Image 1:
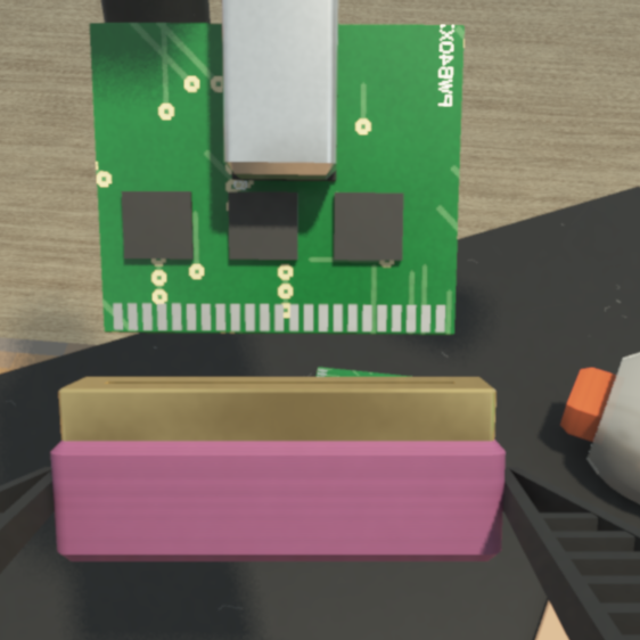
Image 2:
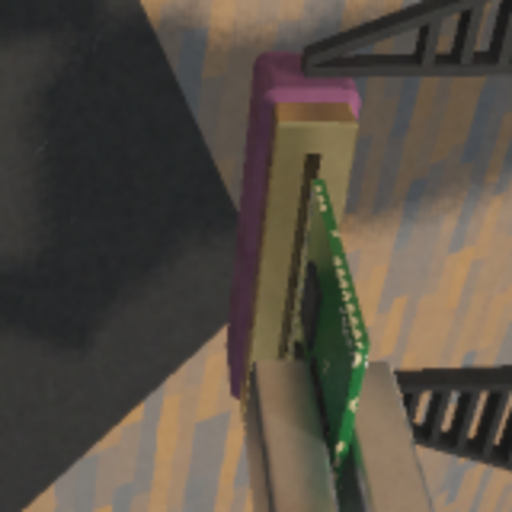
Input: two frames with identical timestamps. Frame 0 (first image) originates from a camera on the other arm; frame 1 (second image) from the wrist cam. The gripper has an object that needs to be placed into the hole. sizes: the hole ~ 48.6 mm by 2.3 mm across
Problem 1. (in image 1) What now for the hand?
It's lined up and straight, so guide it straight in.
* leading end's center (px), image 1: [279, 333]
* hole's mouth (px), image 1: [280, 382]
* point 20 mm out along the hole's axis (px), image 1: [278, 235]
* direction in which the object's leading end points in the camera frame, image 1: [-0.01, 0.98, 0.19]
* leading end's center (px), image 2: [297, 316]
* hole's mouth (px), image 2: [293, 291]
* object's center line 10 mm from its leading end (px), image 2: [305, 354]
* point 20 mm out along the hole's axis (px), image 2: [308, 368]
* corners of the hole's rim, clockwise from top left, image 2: [305, 154], [321, 154], [283, 405], [270, 404]
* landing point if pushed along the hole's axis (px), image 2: [292, 291]
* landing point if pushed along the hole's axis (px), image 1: [280, 382]
